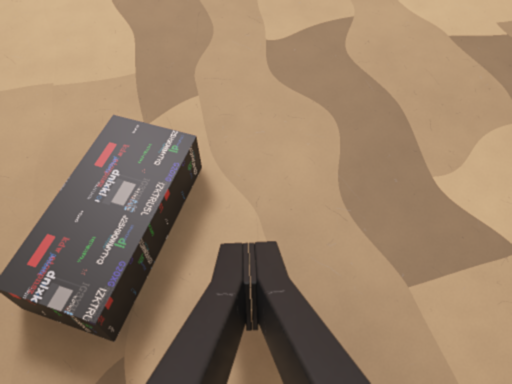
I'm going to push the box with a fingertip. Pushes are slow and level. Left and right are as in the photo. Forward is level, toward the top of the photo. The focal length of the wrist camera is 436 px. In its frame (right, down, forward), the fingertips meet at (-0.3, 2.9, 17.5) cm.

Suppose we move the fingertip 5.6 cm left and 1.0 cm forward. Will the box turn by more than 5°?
Yes

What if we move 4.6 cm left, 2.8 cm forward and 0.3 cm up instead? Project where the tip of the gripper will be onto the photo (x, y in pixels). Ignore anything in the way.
(142, 201)

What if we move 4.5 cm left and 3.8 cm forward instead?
(149, 185)

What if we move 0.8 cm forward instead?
(249, 245)
